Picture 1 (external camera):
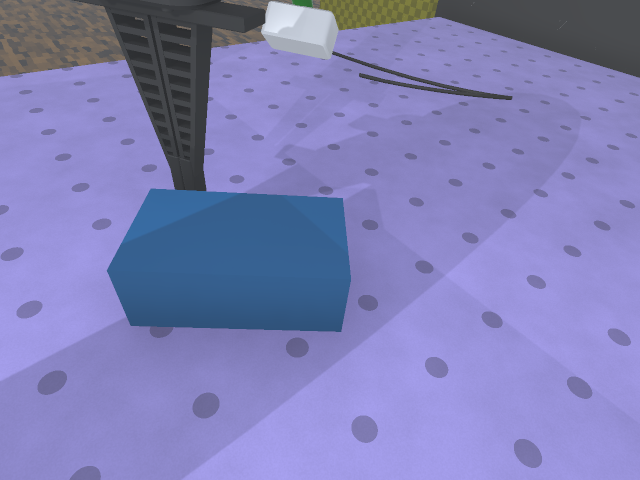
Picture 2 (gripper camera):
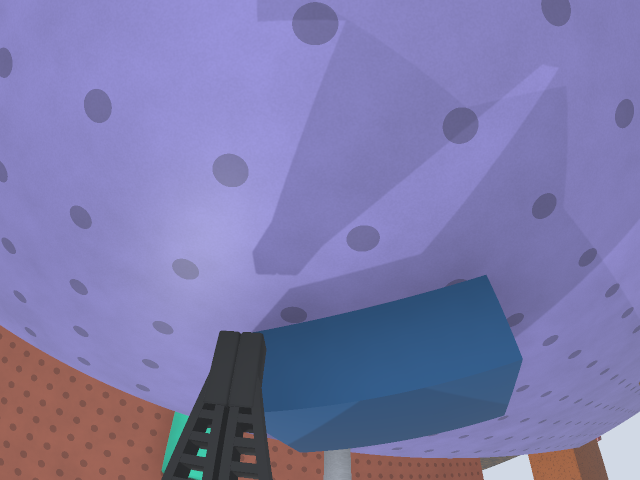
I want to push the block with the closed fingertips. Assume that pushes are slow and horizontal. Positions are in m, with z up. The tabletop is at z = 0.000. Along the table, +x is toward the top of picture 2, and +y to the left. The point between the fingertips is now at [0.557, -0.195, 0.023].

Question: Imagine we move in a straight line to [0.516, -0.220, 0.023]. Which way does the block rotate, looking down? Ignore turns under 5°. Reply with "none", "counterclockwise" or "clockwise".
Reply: counterclockwise

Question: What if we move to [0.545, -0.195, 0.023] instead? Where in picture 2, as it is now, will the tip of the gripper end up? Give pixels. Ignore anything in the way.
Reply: [248, 356]

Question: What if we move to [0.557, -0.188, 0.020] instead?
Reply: [227, 333]

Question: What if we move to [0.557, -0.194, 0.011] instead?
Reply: [245, 315]
